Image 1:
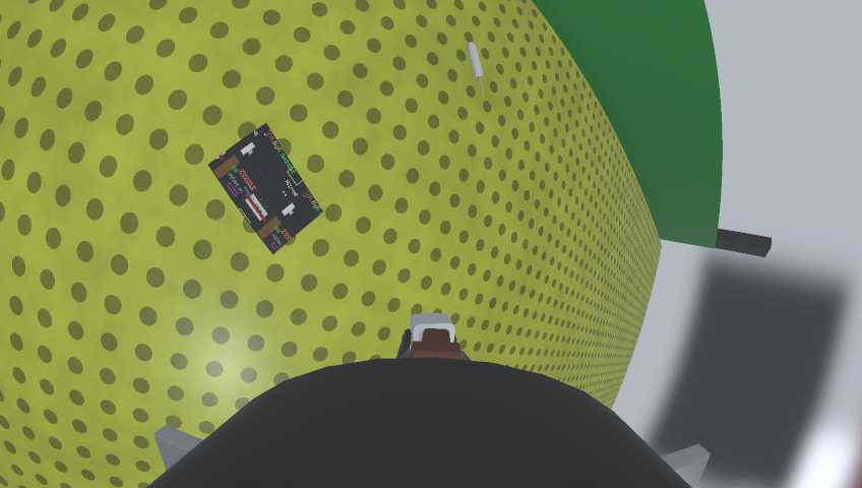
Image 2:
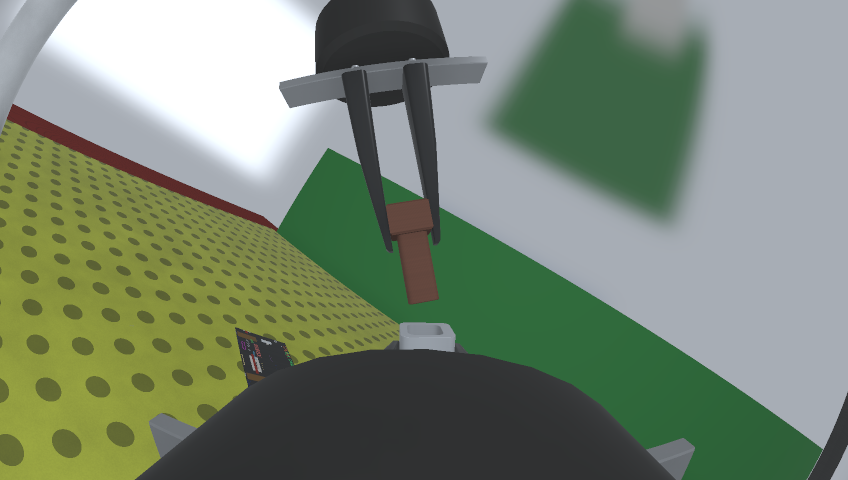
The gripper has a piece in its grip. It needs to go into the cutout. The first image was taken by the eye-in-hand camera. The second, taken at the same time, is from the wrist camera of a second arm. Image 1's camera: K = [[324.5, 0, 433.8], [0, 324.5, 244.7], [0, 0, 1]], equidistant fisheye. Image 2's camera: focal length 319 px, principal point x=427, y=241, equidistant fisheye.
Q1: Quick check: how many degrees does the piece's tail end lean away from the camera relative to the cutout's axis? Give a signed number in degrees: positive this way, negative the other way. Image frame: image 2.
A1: 9

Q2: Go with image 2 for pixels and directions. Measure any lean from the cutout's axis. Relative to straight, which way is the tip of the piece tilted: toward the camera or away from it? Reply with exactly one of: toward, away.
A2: toward

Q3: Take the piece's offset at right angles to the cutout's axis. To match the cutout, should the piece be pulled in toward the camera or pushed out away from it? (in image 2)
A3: Pulled in
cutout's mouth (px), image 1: x=432, y=341
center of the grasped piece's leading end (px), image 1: x=436, y=341
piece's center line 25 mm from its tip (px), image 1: x=435, y=355
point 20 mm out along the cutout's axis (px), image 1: x=438, y=357
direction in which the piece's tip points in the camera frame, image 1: [0.02, -0.01, 1.00]
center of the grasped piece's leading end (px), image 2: x=423, y=301
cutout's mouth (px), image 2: x=424, y=329
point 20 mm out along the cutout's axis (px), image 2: x=426, y=289
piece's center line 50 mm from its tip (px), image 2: x=406, y=206
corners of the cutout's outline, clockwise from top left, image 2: x=406, y=324, x=439, y=324, x=444, y=335, x=408, y=334
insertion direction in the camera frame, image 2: [-0.05, 1.00, 0.02]
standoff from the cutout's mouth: 13 mm
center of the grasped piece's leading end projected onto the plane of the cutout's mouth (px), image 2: x=422, y=325
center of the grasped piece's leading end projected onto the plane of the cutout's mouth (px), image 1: x=432, y=331

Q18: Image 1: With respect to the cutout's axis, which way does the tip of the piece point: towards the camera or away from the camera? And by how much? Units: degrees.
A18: away, 14°

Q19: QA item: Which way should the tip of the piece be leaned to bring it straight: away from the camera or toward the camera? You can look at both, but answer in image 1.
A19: The tip should be leaned 14° toward the camera.
